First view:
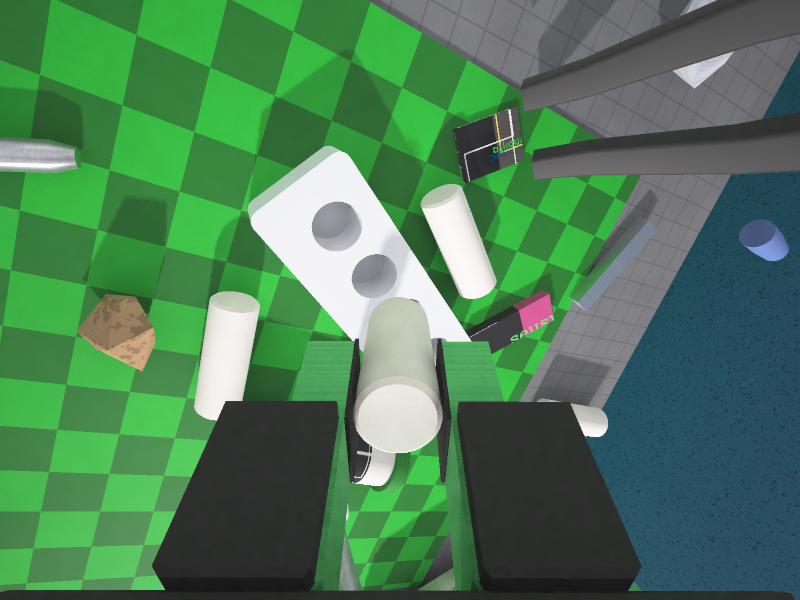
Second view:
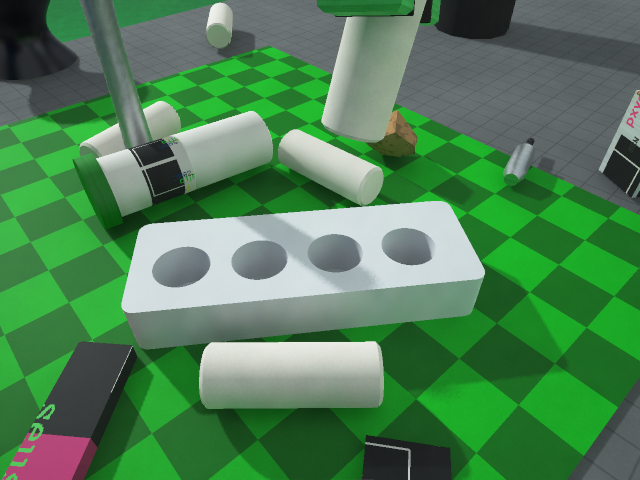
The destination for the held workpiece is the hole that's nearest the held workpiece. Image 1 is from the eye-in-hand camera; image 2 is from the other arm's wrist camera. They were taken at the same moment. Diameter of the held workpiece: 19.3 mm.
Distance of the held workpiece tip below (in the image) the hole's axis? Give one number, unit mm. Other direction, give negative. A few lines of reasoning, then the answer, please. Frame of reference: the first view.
Leading end at [398, 323], hole at [374, 276]
Gap along the axis ≈ 45.1 mm
Pushed straight in, it lands at [360, 274]
Its miss has a component of 3.8 px up in the image
Scale that way ≈ 2.23 px/mm
Offset = 3.8 / 2.23 = 1.7 mm
So: -1.7
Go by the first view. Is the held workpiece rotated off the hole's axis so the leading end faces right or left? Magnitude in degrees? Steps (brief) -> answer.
Leading end at [398, 323]
50 mm back along its center line: [397, 411]
If it were straight, that would be at [473, 421]
The difference has a component of 72.9 px left
At about 4.21 px/mm, that's 72.9 / 4.21 = 17.3 mm
Its rear end leans asin(17.3 / 50) = 20° that way, so its leading end points right
So: 20 deg right
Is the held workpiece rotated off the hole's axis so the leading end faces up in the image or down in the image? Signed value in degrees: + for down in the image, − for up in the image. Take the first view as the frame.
6
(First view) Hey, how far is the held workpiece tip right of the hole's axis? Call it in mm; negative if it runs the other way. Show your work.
Leading end at [398, 323], hole at [374, 276]
Gap along the axis ≈ 45.1 mm
Pushed straight in, it lands at [360, 274]
Its miss has a component of 14.0 px left
Scale that way ≈ 2.34 px/mm
Offset = 14.0 / 2.34 = 6.0 mm
So: -6.0
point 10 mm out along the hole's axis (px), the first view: [382, 285]
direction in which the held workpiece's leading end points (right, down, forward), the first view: [0.00, -0.33, 0.94]
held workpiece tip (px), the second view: [351, 132]
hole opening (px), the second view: [335, 252]
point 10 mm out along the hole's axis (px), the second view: [335, 231]
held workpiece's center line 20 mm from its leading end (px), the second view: [370, 63]
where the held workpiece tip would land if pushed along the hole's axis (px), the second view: [346, 243]
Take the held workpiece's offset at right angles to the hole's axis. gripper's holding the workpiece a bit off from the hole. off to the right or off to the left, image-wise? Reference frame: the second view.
to the right
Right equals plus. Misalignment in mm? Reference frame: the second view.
3.8 mm
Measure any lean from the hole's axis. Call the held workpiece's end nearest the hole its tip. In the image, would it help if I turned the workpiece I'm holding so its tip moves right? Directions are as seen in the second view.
Yes
